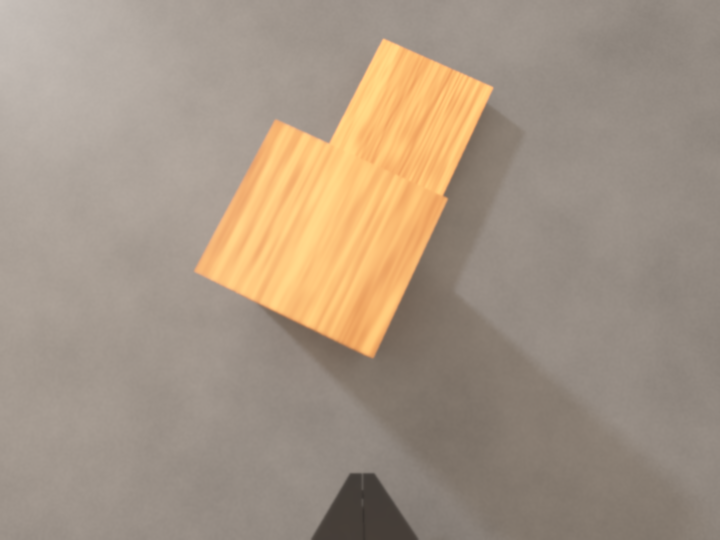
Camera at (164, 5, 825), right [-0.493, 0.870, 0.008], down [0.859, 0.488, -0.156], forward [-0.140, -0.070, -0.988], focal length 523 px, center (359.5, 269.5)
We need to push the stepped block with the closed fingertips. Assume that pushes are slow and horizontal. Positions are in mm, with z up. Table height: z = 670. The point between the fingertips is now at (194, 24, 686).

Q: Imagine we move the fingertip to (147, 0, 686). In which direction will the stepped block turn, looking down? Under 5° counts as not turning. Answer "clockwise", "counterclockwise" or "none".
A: counterclockwise

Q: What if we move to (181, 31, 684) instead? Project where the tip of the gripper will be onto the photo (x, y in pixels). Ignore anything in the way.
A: (408, 462)

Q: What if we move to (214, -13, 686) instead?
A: (194, 494)
